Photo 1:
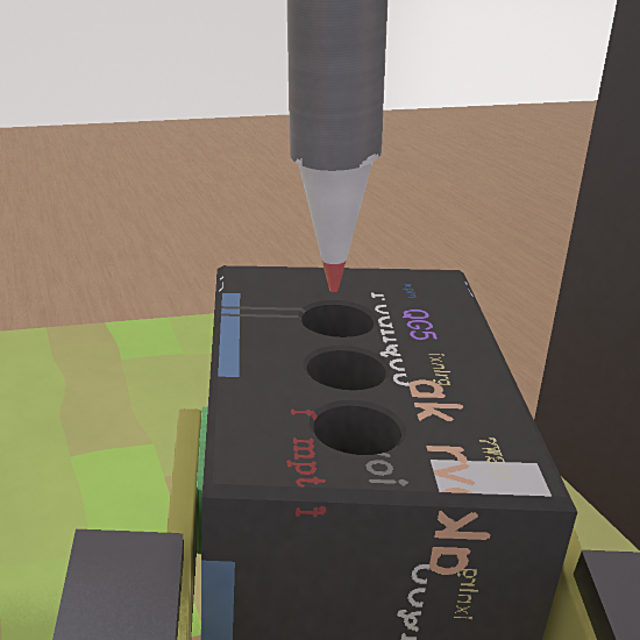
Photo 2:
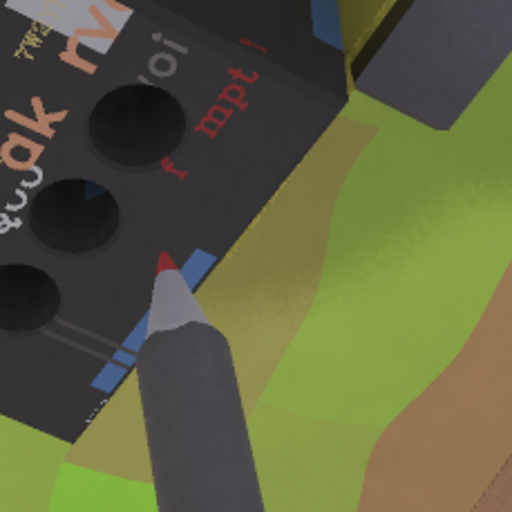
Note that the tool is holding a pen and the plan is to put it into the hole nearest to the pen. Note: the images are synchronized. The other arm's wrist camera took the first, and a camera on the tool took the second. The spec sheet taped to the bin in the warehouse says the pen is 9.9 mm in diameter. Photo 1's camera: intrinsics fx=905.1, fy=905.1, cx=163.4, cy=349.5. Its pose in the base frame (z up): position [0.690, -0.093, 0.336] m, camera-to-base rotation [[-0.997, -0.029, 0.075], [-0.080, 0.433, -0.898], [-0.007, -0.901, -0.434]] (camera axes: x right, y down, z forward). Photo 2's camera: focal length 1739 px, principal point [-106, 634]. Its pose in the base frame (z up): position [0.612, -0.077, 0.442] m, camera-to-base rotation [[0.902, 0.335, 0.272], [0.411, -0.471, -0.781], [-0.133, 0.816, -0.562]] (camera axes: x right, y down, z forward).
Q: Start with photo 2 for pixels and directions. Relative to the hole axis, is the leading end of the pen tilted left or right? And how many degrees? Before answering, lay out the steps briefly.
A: Leading end at [164, 255]
30 mm back along its center line: [197, 438]
If it were straight, that would be at [164, 447]
The difference has a component of 33.3 px right
At about 10.12 px/mm, that's 33.3 / 10.12 = 3.3 mm
Its rear end leans asin(3.3 / 30) = 6° that way, so its leading end points left
So: Left, 6°
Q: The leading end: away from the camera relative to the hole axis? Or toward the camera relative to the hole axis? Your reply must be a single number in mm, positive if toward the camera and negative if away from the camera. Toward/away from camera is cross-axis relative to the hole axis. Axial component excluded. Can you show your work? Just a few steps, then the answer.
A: Photo 2: leading end at [164, 255], hole at [136, 128]
Photo 1: leading end at [333, 290], hole at [357, 426]
Let g be the gap along the axis, d the offset away from photo 2's camera, and s the offset to the right in photo 2
s ≈ 3.2 mm
In photo 2 it looks 13.6 mm out along the axis: 0.57 g + 0.82 d - 0.01 s = 13.6
In photo 1 it looks 16.0 mm out along the axis: 0.82 g + 0.43 d - 0.37 s = 16.0
Solving: g = 19.3 mm, d = 3.2 mm
So: -3.2
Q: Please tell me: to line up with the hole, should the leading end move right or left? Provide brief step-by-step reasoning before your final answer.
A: Leading end at [164, 255], hole at [136, 128]
Gap along the axis ≈ 19.1 mm
Pushed straight in, it lands at [164, 151]
Its miss has a component of 27.7 px right
Scale that way ≈ 8.61 px/mm
Offset = 27.7 / 8.61 = 3.2 mm
So: Left
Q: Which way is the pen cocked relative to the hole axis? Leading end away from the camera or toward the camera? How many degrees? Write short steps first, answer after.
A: Leading end at [164, 255]
30 mm back along its center line: [197, 438]
If it were straight, that would be at [164, 447]
The difference has a component of 7.8 px toward the camera
At about 7.18 px/mm, that's 7.8 / 7.18 = 1.1 mm
Its rear end leans asin(1.1 / 30) = 2° that way, so its leading end points away from the camera
So: Away, 2°
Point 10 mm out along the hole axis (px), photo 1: [364, 360]
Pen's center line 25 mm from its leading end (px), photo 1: [336, 87]
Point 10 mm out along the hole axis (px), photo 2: [135, 181]
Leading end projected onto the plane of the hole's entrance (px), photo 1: [322, 420]
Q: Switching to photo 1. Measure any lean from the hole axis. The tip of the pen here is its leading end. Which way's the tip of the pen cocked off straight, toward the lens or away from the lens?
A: Away
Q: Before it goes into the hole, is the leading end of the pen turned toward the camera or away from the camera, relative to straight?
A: away
